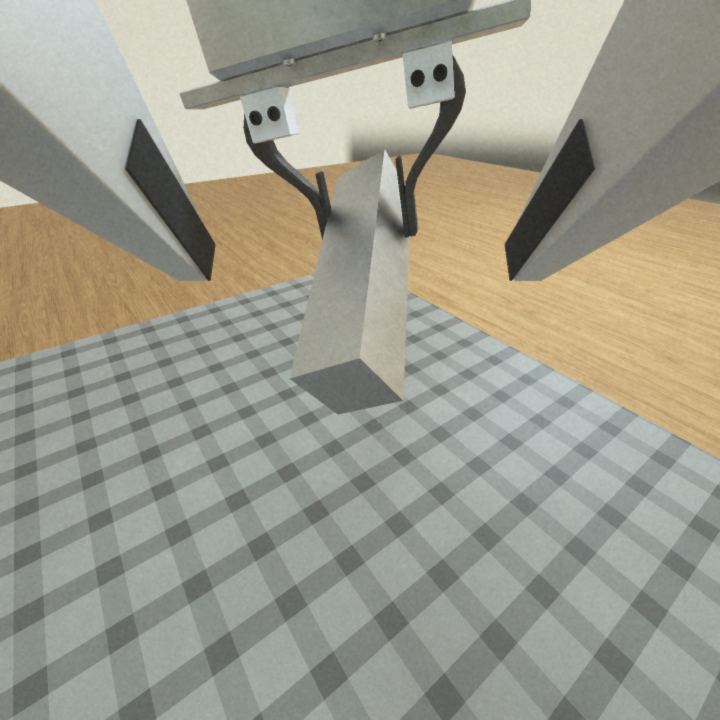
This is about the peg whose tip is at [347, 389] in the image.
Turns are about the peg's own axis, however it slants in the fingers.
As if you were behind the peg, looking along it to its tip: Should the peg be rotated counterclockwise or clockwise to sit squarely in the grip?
Counterclockwise

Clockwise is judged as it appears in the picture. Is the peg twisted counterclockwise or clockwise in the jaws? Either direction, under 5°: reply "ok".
Counterclockwise

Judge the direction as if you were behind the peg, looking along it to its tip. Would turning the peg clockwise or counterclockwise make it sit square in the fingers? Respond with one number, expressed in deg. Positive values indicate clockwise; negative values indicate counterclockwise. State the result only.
-19
